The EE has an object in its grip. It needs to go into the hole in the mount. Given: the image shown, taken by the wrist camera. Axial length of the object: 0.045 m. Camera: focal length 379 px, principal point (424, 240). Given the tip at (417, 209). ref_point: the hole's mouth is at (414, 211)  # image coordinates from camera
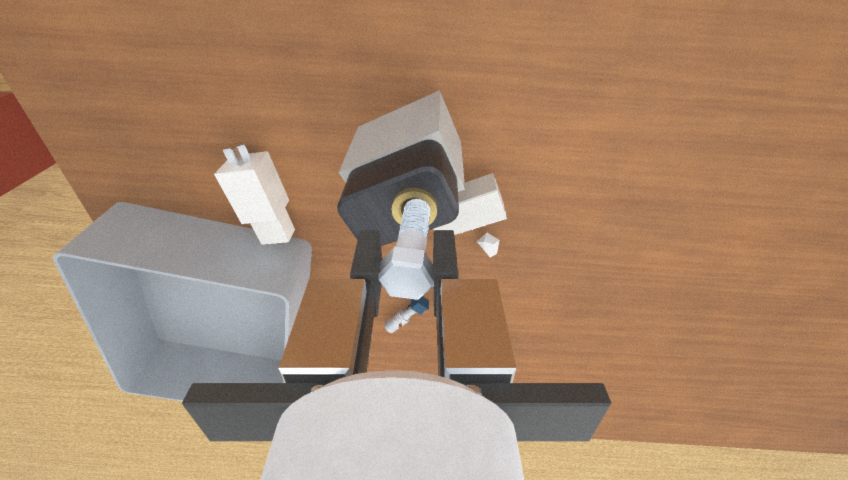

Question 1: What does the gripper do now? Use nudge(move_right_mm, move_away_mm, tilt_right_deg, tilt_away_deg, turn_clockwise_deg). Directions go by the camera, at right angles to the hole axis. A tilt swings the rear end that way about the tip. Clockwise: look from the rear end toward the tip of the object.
nudge(-1.3, 1.3, 3, -2, 0)
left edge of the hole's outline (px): (400, 209)
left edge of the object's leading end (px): (404, 207)
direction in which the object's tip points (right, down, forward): [0.09, -0.65, 0.76]
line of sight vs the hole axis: 34.9°
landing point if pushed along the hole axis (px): (417, 208)
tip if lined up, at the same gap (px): (414, 211)
